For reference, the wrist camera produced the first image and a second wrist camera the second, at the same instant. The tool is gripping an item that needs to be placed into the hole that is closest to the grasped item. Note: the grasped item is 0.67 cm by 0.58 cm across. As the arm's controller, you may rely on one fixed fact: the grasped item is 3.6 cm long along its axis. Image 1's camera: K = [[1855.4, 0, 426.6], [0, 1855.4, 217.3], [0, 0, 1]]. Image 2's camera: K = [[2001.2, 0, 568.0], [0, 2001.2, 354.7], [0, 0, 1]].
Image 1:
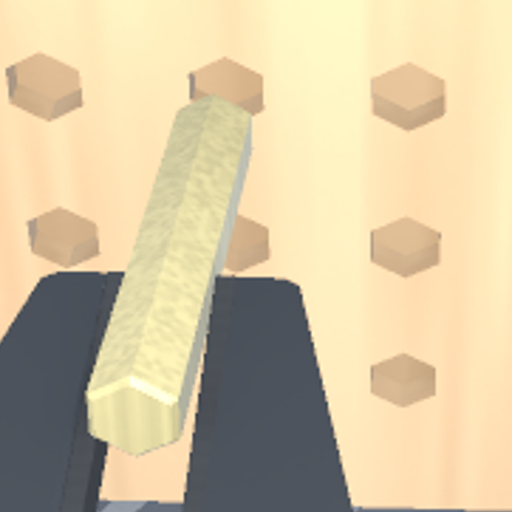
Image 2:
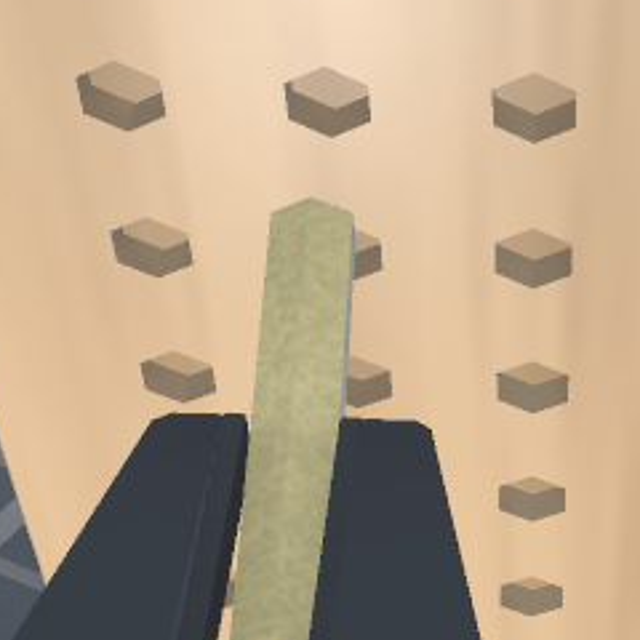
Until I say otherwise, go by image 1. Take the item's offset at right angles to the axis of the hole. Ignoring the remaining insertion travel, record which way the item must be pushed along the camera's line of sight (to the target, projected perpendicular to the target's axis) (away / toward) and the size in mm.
Away, 3.1 mm
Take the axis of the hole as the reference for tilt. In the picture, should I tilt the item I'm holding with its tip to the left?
Yes
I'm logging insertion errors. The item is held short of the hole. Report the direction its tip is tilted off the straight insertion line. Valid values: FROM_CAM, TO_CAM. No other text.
FROM_CAM
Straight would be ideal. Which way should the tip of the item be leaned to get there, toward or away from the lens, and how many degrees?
Toward the lens, 3°
